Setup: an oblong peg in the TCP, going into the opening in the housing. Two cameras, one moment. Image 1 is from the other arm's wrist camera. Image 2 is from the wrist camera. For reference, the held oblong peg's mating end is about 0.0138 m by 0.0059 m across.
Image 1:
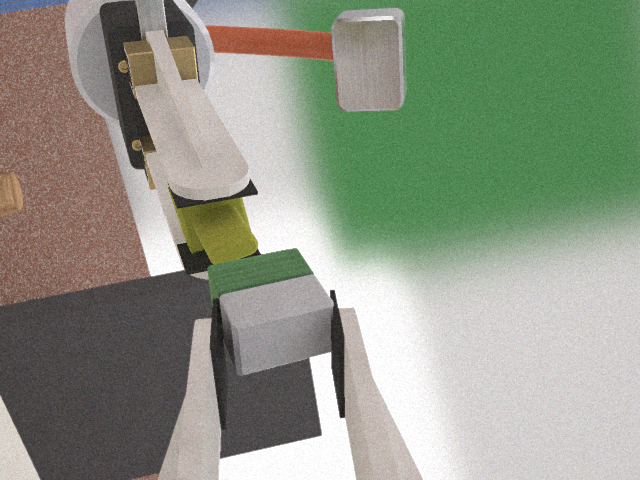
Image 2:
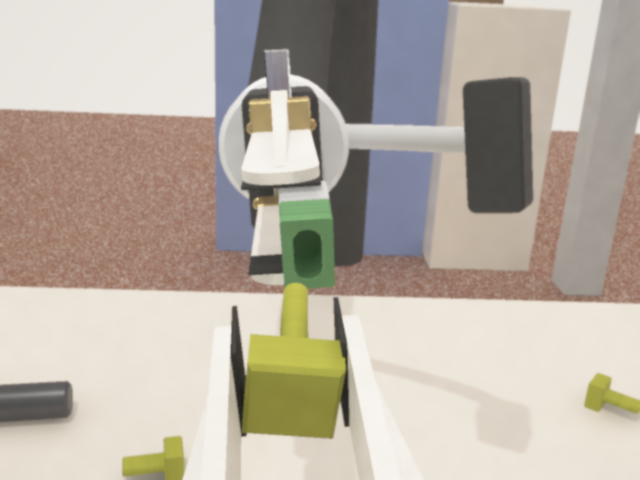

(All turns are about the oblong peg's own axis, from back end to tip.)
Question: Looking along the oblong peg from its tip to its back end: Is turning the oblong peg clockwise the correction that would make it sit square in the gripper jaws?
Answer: Yes
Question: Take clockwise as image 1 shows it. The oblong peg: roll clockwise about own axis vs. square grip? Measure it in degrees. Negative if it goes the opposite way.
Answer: -9
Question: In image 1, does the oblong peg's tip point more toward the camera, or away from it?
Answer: Toward
